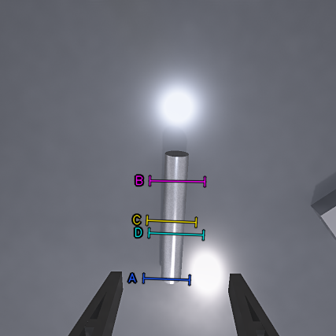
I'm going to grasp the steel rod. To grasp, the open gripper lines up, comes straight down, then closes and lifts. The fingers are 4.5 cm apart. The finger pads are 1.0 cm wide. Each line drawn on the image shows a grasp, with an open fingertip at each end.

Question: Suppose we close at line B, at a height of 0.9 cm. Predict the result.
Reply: It's held firmly, and lifts cleanly.
